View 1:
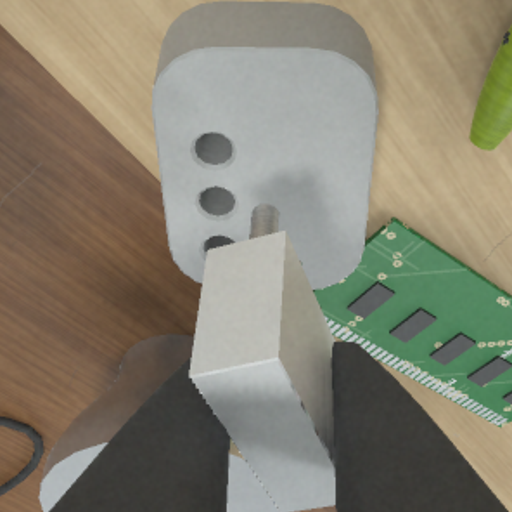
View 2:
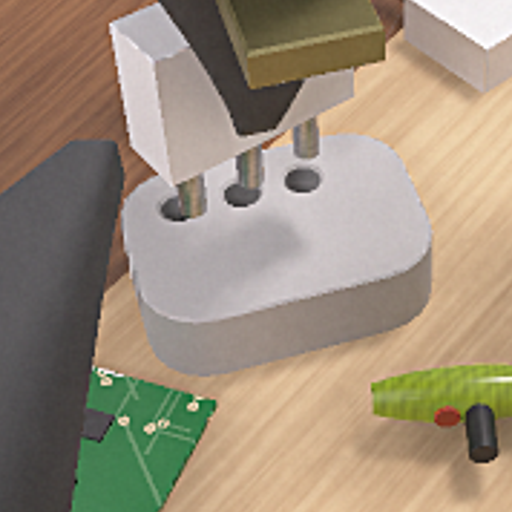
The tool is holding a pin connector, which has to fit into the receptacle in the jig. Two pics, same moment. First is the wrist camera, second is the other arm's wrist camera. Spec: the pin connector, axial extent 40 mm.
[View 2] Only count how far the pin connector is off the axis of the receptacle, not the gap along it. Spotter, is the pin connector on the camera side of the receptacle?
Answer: Yes
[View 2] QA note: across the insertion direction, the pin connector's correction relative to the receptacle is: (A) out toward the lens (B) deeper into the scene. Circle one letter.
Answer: B
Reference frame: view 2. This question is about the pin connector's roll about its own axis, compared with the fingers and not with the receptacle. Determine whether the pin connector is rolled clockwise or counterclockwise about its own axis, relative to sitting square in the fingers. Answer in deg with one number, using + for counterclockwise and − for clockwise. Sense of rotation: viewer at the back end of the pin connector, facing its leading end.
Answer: 20.0
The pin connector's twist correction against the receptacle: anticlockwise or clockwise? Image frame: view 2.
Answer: The twist correction is clockwise.
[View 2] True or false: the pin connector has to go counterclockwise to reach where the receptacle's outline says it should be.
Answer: False.
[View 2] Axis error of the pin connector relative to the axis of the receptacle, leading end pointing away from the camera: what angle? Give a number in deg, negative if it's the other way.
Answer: -1.9
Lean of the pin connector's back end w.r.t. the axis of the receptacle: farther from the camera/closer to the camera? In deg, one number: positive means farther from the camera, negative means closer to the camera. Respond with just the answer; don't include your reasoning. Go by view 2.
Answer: 1.9
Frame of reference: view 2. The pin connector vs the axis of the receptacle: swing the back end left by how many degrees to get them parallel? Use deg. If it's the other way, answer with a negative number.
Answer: 0.2
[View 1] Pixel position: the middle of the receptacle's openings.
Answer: (216, 203)
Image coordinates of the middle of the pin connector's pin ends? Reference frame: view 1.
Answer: (288, 265)
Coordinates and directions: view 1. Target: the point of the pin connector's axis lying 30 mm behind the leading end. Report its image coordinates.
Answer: (282, 394)
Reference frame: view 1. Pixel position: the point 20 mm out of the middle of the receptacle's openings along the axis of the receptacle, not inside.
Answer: (210, 276)
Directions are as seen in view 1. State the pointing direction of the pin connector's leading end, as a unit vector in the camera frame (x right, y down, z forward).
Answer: [0.03, -0.76, 0.65]
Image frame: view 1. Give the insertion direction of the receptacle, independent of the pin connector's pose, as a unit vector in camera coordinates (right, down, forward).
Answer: [0.00, -0.77, 0.64]
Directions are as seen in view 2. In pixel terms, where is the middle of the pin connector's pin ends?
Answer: (251, 179)
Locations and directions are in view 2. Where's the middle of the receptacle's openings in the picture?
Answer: (241, 191)
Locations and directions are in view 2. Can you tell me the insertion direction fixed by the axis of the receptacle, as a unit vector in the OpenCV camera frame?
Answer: [-0.03, 0.70, 0.72]
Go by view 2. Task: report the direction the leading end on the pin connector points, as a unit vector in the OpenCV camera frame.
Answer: [-0.03, 0.72, 0.69]
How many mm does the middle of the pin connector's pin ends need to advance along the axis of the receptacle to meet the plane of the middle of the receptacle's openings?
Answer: 16.7 mm
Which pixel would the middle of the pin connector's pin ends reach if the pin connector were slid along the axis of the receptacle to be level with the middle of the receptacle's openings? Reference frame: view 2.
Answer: (258, 242)
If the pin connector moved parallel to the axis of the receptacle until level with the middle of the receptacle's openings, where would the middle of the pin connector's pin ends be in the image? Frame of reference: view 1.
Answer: (289, 205)
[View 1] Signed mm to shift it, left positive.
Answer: 13.9 mm
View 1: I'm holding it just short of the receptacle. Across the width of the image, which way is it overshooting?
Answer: To the right.
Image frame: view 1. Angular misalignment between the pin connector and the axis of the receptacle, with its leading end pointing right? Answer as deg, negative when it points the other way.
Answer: 1.8
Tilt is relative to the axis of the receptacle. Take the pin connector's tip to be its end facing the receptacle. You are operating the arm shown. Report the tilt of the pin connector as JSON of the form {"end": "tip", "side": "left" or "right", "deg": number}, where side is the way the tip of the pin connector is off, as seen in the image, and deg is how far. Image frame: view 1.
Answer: {"end": "tip", "side": "right", "deg": 1.8}
